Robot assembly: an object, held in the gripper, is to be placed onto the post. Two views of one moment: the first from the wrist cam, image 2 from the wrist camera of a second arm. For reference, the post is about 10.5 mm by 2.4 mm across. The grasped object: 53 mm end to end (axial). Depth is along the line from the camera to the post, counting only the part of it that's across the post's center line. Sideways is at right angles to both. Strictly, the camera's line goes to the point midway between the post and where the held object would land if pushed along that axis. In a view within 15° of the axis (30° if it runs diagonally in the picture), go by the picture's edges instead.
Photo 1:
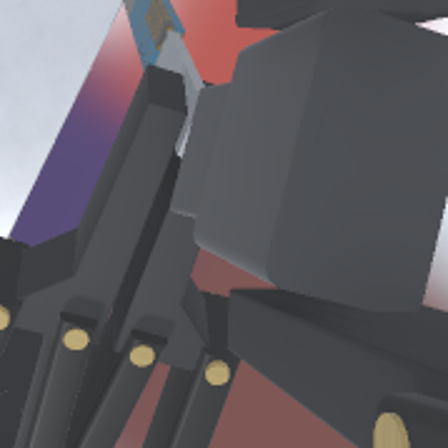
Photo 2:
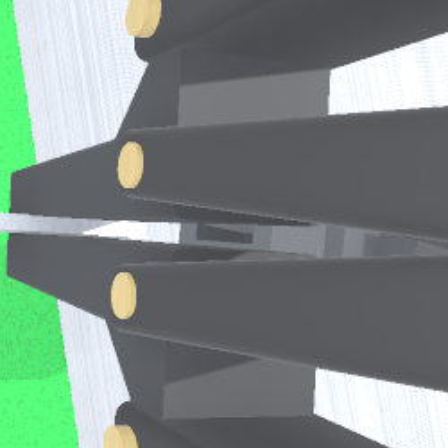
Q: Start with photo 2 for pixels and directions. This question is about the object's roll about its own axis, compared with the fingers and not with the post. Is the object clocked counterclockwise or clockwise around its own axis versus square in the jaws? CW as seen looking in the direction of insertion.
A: clockwise
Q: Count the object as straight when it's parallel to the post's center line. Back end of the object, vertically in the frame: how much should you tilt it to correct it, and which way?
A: 3°, up
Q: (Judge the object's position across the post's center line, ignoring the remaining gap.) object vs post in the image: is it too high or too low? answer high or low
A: high
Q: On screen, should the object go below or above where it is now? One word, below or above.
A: below
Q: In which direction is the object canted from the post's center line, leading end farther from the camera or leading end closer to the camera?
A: closer
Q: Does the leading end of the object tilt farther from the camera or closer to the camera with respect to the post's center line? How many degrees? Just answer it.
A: 20° closer
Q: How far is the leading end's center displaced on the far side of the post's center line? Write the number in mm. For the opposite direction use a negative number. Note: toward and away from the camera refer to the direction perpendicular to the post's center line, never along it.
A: 3.4
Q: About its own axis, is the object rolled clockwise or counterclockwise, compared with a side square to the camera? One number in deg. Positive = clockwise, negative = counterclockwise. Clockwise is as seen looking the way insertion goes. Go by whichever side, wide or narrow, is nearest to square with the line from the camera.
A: 6
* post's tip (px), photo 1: (195, 130)
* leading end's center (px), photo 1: (217, 157)
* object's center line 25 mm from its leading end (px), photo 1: (277, 158)
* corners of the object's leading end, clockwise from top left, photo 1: (200, 85), (265, 105), (235, 228), (168, 210)
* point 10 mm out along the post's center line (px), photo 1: (202, 149)
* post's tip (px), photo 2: (125, 231)
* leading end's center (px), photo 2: (224, 233)
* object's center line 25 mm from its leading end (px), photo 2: (281, 244)
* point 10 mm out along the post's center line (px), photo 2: (174, 234)
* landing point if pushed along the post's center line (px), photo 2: (114, 225)
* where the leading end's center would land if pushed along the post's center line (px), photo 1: (197, 110)
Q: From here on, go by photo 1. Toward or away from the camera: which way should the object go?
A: Away from the camera
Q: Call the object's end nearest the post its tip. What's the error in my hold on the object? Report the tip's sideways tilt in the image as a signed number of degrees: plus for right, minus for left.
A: -15°
